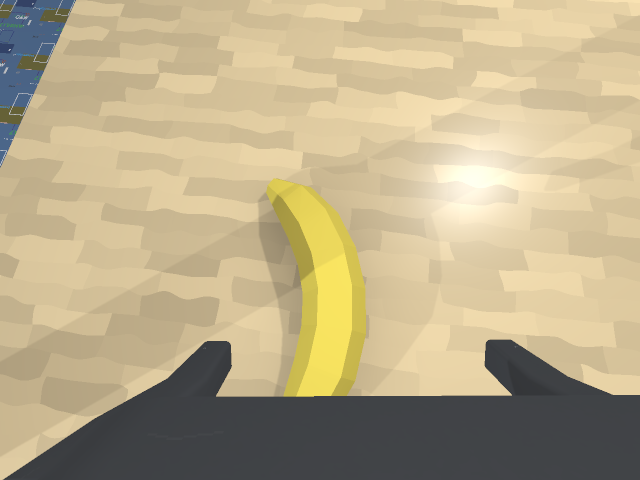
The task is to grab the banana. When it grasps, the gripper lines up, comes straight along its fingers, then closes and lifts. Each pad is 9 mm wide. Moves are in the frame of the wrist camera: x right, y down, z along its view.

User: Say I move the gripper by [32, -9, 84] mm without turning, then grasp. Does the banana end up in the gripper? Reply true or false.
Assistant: false

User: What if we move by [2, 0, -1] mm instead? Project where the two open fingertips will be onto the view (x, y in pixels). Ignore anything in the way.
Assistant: [236, 356] and [491, 355]

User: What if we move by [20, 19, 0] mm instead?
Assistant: [295, 419] and [549, 418]
